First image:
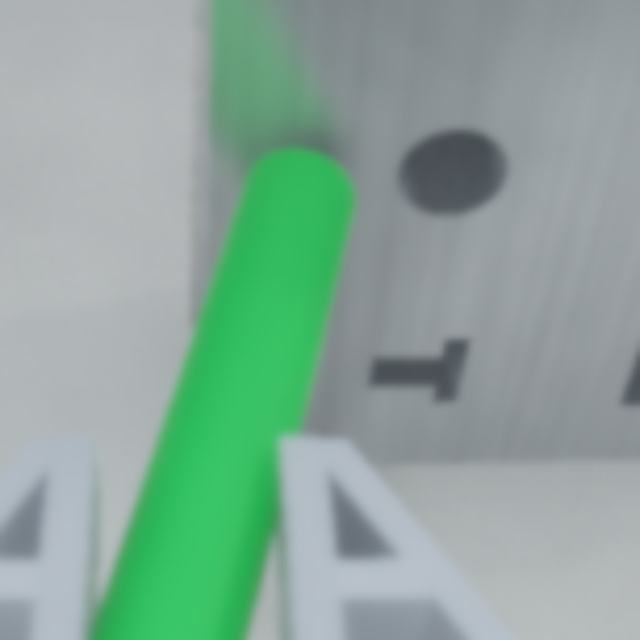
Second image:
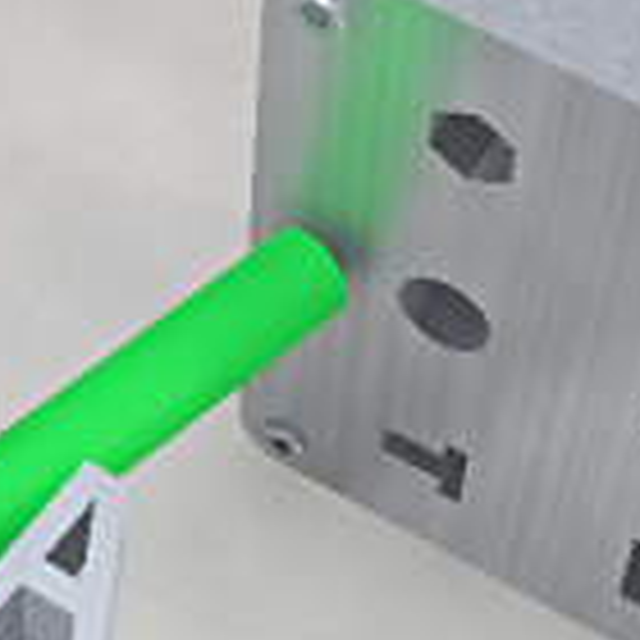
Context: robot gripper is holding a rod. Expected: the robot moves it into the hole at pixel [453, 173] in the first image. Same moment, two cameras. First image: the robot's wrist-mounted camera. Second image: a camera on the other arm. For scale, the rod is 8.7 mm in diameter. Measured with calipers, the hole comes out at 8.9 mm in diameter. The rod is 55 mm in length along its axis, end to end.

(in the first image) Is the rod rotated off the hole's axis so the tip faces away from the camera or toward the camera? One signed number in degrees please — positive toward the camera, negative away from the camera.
-6
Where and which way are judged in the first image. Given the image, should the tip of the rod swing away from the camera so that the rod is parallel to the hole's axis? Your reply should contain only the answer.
no
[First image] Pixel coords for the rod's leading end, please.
x=300, y=195
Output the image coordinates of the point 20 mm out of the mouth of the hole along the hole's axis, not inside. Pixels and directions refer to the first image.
x=500, y=359
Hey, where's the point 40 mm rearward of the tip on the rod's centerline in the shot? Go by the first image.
x=177, y=611
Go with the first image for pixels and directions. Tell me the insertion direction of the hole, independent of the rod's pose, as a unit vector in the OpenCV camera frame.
[-0.03, -0.79, 0.62]
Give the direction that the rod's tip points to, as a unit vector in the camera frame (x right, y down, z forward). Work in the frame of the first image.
[0.23, -0.74, 0.63]
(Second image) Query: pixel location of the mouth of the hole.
x=444, y=315
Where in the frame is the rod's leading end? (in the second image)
x=311, y=270
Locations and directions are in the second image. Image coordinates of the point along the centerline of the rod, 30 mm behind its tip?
x=47, y=465
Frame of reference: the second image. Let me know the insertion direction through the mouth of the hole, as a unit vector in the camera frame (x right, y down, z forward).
[0.52, -0.67, 0.53]
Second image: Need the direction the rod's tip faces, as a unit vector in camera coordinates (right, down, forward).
[0.72, -0.50, 0.47]
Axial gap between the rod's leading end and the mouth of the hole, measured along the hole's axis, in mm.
1.4 mm
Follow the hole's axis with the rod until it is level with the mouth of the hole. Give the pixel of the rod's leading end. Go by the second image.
x=319, y=258
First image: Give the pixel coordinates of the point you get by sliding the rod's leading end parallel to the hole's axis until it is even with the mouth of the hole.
x=298, y=183
